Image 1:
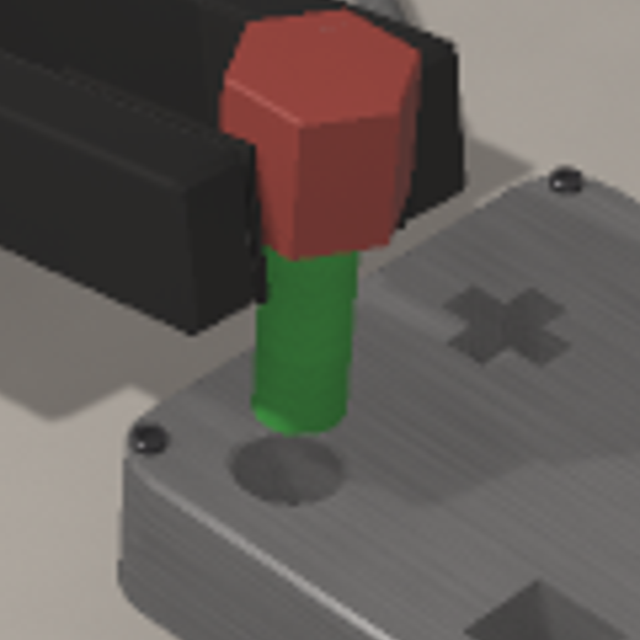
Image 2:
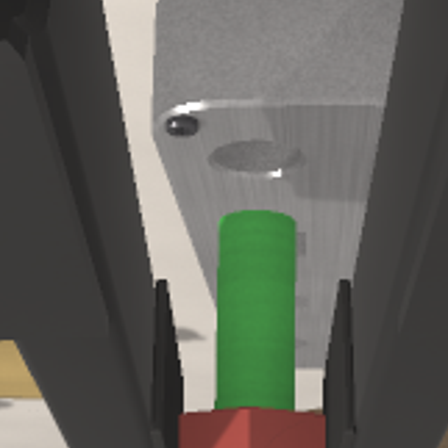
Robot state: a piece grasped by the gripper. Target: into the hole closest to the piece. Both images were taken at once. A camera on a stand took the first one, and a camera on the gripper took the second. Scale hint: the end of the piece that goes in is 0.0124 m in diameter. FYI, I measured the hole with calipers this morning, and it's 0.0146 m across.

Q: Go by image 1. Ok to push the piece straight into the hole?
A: Yes. It's lined up and straight, so push it straight in.
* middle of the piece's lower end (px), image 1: (299, 404)
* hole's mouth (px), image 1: (288, 465)
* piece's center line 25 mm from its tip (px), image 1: (310, 252)
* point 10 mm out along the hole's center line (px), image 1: (293, 406)
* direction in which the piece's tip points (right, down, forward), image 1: [-0.03, 0.75, 0.66]
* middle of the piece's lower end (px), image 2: (257, 223)
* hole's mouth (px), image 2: (257, 160)
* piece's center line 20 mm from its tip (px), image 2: (255, 340)
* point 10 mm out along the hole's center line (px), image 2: (257, 215)
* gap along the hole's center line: 10.9 mm
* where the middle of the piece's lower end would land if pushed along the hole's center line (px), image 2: (257, 162)
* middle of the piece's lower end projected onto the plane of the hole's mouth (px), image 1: (293, 469)
